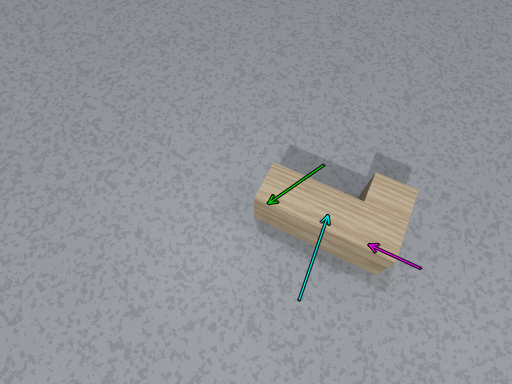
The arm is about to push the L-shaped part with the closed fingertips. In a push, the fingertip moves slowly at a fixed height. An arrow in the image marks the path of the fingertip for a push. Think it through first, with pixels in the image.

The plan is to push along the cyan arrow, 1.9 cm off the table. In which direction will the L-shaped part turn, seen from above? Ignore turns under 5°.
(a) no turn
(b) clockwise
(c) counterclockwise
Center of mass: [336, 216]
Path: [299, 299] to [327, 215]
Looking along the push, its line passes 0.6 cm left of the center of mass.
Pushing on the left turns it clockwise.
Answer: b
